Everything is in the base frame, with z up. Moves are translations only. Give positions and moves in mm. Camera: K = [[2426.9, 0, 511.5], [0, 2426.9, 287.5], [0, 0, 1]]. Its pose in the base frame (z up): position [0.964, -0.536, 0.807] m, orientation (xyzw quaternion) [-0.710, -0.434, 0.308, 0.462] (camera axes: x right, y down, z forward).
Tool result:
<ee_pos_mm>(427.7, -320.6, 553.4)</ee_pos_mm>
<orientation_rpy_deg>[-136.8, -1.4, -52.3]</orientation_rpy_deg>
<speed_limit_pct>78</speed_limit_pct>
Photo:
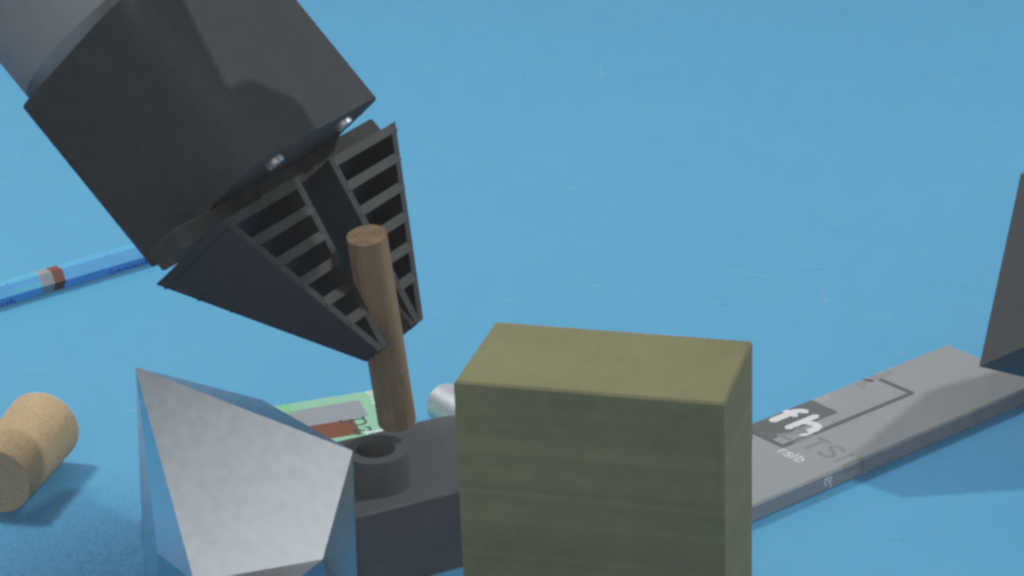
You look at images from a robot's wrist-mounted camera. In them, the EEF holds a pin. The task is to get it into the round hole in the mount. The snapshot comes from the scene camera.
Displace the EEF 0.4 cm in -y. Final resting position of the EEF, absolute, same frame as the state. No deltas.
(427.7, -324.6, 553.4)

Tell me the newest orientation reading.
[-136.8, -1.4, -52.3]

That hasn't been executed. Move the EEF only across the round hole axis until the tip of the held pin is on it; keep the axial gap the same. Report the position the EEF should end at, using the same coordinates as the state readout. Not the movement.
(431.9, -328.9, 553.4)
